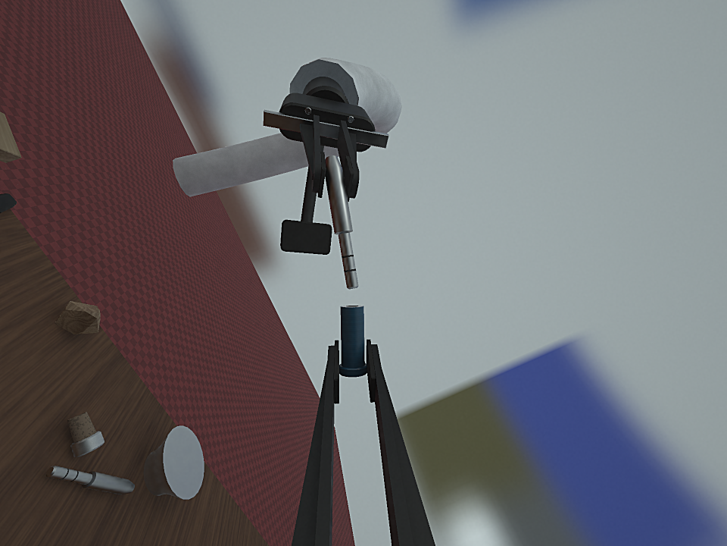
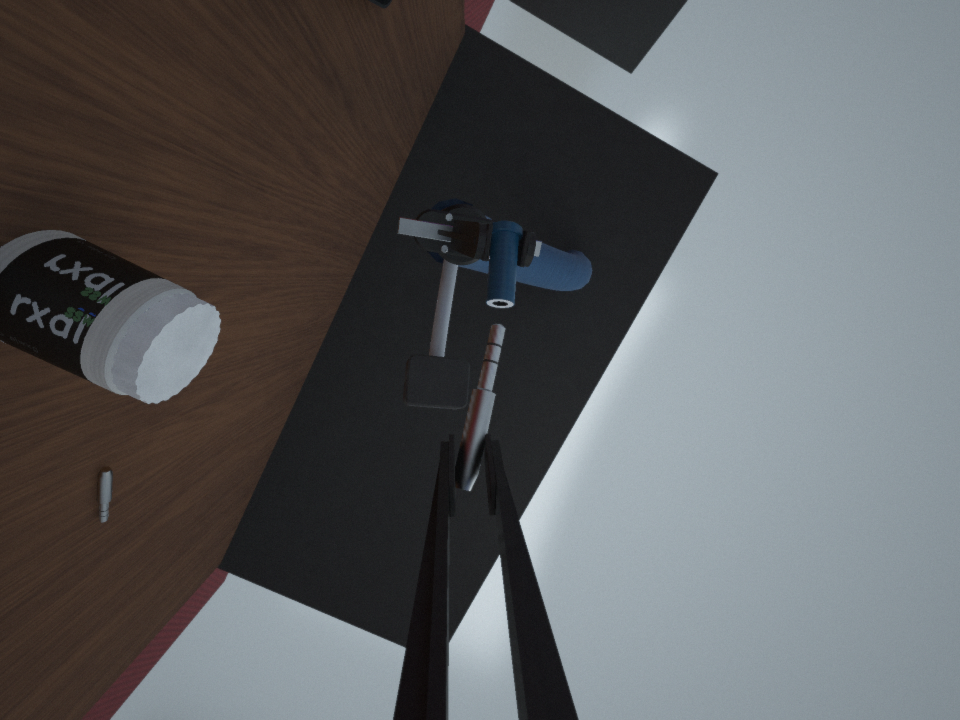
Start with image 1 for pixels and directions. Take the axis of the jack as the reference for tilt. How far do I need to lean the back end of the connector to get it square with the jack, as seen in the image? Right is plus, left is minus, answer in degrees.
9°
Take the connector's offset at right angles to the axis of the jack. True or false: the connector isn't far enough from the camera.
True
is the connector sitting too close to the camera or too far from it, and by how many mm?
too close to the camera, 1.8 mm
